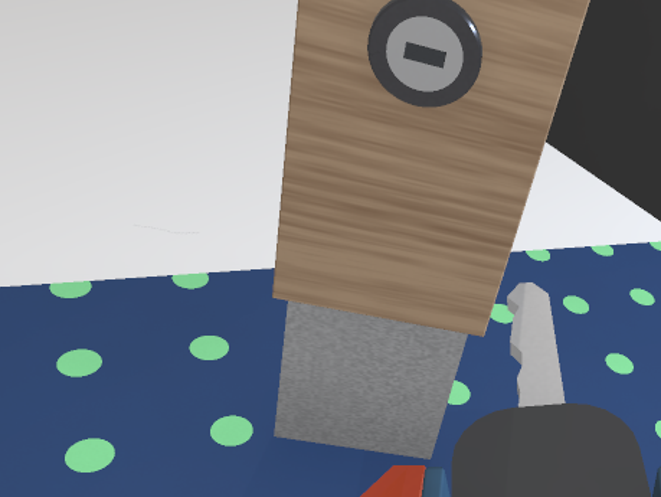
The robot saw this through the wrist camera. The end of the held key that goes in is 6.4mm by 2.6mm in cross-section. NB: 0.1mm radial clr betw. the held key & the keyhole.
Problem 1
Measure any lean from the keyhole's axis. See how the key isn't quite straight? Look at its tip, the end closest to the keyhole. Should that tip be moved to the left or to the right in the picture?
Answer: Right

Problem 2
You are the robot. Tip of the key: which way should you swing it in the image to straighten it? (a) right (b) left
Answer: a

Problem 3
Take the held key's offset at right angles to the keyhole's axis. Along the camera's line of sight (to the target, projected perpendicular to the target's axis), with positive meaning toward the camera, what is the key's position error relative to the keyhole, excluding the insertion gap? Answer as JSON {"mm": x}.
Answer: {"mm": -23}

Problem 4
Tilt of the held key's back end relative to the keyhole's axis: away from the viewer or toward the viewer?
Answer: away

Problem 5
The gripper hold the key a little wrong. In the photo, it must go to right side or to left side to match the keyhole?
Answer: Left side

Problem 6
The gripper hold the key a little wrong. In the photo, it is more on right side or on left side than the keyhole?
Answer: Right side

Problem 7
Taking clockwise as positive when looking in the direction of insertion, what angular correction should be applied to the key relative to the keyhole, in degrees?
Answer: 17°

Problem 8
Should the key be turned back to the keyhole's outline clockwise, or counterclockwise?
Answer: clockwise

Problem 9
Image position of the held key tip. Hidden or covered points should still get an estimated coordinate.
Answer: (525, 289)

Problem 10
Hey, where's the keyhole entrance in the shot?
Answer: (424, 55)

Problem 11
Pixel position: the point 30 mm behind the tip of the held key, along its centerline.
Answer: (544, 443)

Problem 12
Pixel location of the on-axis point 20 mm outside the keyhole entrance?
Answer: (414, 107)

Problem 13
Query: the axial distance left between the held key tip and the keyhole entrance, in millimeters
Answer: 31 mm

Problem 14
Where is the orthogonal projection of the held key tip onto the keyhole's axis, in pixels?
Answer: (407, 141)

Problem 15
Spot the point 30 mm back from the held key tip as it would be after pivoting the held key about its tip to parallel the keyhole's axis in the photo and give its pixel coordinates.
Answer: (532, 438)

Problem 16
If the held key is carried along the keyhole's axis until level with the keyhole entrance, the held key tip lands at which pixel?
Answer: (521, 187)
